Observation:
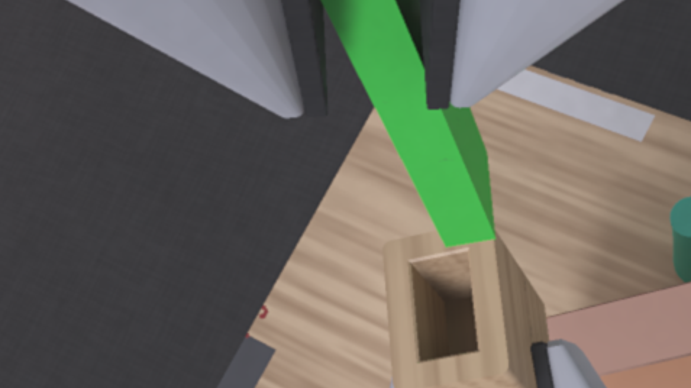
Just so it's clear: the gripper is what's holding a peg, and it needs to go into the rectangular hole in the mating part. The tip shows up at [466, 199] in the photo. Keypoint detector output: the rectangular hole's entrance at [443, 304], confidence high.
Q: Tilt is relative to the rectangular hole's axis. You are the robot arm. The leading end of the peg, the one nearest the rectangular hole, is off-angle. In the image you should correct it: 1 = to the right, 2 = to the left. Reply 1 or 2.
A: 1
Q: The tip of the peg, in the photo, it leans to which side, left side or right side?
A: left
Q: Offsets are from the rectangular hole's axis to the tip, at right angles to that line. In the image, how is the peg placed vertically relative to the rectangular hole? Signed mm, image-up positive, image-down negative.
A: +7 mm
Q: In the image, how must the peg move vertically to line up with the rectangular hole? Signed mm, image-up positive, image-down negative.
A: -7 mm
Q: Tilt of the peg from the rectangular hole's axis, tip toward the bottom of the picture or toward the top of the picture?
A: down
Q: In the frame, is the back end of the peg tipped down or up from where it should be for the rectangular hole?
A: up
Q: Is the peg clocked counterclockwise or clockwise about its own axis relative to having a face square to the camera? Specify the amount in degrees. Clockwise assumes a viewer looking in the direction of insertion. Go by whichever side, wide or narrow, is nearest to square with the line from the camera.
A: clockwise, 16.1°
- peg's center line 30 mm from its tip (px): [393, 31]
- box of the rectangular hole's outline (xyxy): [410, 249, 477, 360]
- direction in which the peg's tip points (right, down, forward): [0.30, 0.43, 0.85]
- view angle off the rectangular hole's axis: 26.6°
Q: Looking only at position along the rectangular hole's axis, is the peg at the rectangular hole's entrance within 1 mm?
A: no
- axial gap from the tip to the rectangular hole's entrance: 10 mm
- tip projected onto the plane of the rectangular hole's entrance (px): [491, 235]
